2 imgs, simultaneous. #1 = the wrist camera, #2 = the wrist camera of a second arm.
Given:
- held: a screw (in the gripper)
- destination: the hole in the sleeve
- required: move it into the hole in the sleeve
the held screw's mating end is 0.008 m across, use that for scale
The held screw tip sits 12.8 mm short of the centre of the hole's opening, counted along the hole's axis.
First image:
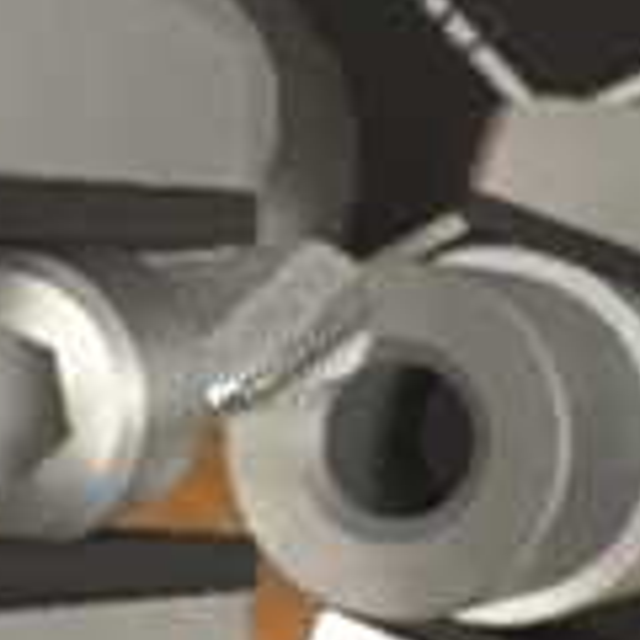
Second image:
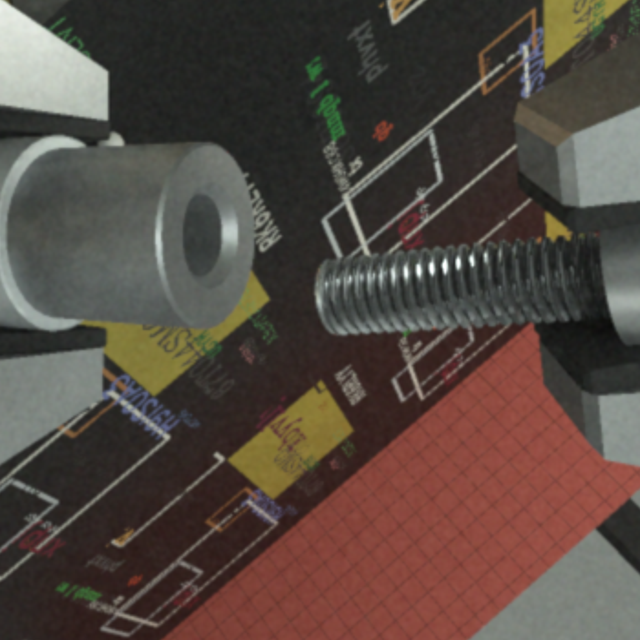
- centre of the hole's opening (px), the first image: (390, 440)
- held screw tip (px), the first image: (306, 314)
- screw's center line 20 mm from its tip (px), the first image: (148, 359)
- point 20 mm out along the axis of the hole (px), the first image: (262, 448)
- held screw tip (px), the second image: (331, 296)
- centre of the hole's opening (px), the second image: (211, 235)
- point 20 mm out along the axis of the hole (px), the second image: (388, 238)
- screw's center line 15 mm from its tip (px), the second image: (475, 285)
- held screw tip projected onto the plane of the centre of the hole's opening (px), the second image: (223, 291)
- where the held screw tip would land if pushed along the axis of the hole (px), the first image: (384, 319)
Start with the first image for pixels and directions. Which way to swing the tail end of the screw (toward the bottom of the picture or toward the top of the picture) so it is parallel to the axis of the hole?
up
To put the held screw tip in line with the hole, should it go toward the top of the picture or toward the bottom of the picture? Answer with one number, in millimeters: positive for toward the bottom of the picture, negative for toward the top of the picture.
6.7
